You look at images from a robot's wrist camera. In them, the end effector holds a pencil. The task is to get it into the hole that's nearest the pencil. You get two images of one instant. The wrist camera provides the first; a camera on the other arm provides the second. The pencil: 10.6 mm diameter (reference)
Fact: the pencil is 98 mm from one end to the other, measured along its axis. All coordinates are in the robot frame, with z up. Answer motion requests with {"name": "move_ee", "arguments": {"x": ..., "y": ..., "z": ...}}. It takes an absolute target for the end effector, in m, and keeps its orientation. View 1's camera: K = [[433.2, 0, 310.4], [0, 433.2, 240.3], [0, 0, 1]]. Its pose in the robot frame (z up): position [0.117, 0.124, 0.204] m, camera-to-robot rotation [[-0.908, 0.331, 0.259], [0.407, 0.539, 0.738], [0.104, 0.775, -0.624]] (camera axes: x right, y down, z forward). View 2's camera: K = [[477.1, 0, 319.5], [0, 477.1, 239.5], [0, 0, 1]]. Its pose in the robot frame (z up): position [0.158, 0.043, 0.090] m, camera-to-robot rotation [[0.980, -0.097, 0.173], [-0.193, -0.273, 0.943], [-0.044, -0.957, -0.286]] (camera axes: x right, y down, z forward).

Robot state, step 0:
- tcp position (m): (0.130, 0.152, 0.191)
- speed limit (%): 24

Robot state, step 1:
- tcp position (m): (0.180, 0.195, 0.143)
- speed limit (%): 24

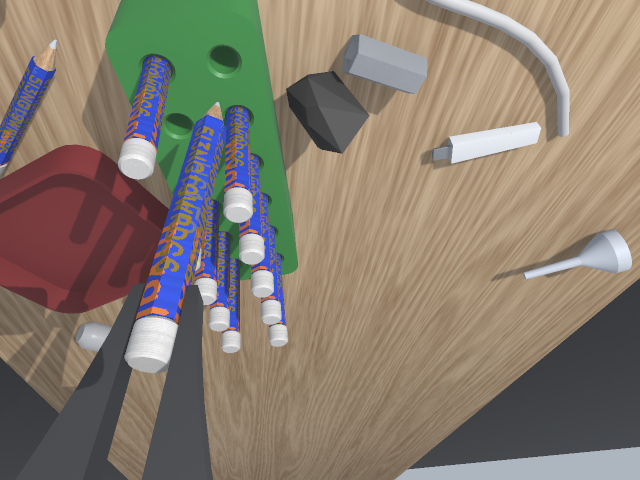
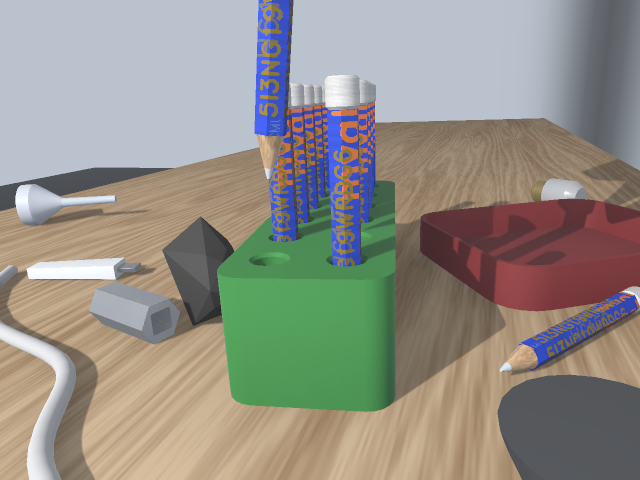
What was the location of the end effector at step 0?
(0.130, 0.152, 0.191)
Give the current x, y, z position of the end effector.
(0.180, 0.195, 0.143)
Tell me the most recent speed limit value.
24%
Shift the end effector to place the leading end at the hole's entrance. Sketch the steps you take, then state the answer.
Now at (0.180, 0.195, 0.143)
Move by (-0.002, 0.000, -0.027)
x: 0.180 - 0.002 = 0.178
y: 0.195 + 0.000 = 0.195
z: 0.143 - 0.027 = 0.116
Final answer: {"name": "move_ee", "arguments": {"x": 0.178, "y": 0.195, "z": 0.116}}
